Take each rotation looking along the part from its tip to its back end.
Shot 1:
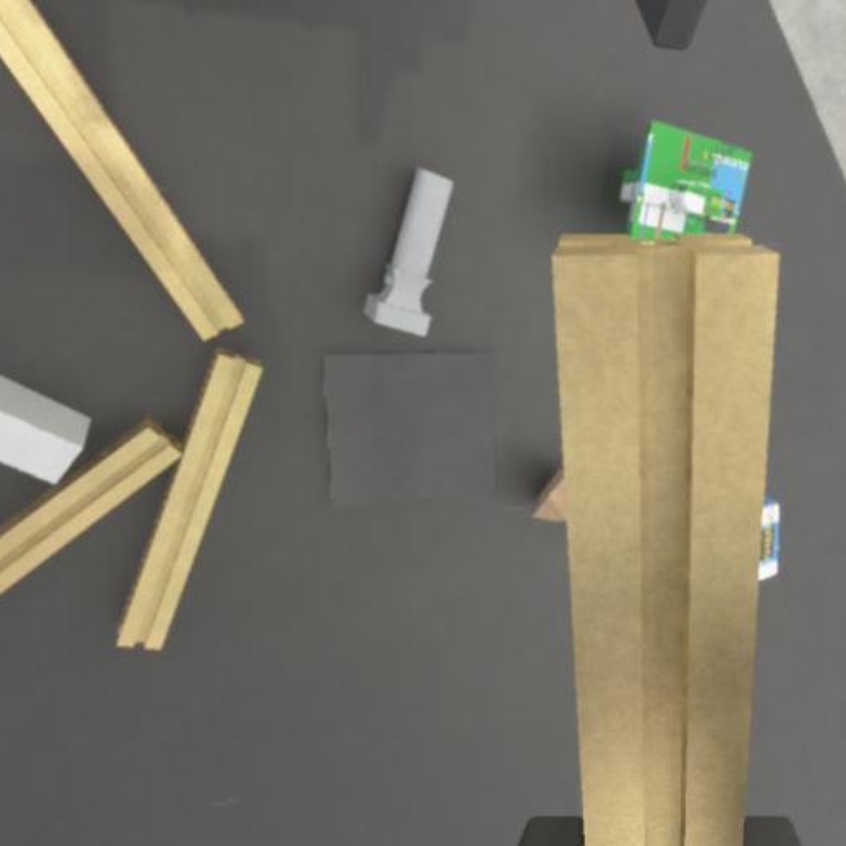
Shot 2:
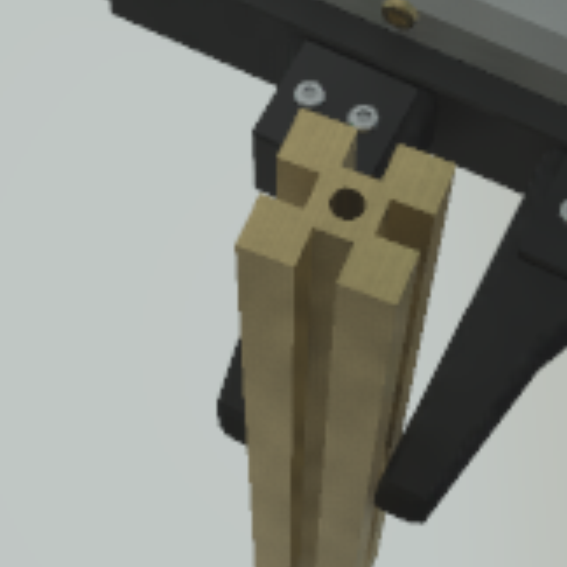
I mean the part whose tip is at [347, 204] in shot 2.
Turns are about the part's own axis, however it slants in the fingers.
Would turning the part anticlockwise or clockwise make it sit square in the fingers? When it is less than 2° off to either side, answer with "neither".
Clockwise
